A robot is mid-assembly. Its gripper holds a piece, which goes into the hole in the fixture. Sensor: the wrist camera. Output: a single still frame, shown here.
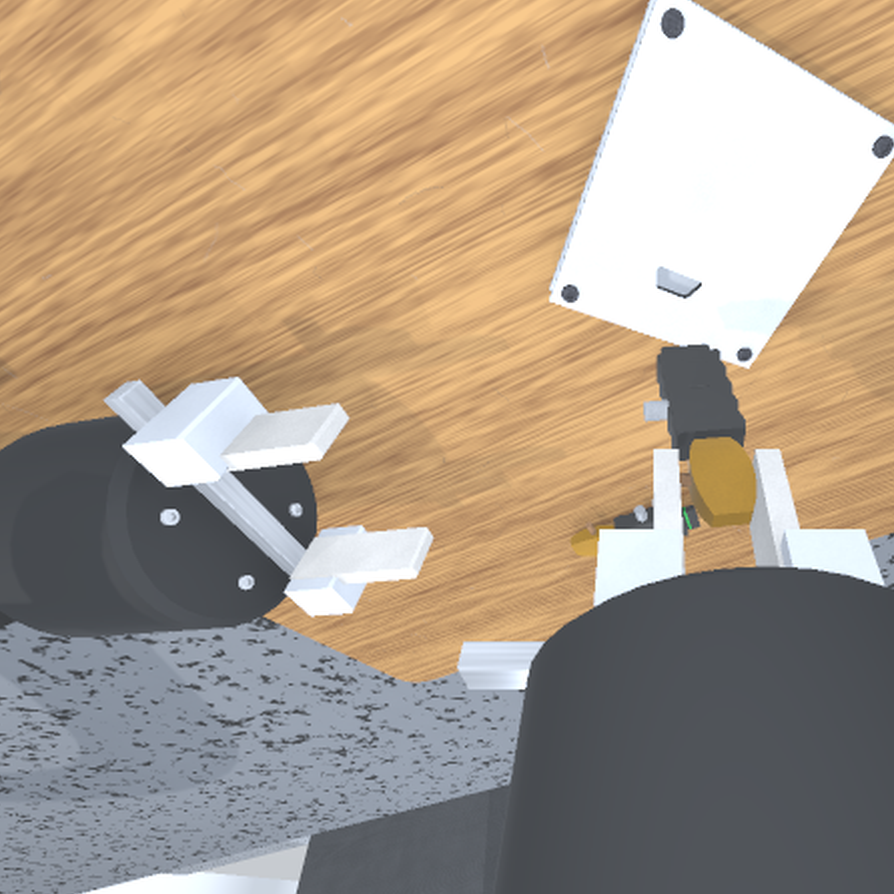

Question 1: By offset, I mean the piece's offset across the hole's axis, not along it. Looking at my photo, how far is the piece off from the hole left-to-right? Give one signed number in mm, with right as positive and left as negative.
-3.7 mm
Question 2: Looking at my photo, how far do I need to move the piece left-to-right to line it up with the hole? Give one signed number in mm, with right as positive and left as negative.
+3.7 mm
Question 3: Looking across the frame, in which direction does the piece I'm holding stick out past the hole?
To the left.
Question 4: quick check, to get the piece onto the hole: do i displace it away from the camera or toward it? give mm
toward the camera, 7.2 mm
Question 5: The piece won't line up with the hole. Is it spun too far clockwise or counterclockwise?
It's spun 25° too far counterclockwise.
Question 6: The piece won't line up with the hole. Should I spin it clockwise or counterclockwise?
Spin it 25° clockwise.
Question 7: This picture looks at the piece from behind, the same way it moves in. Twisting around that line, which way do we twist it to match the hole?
Clockwise.
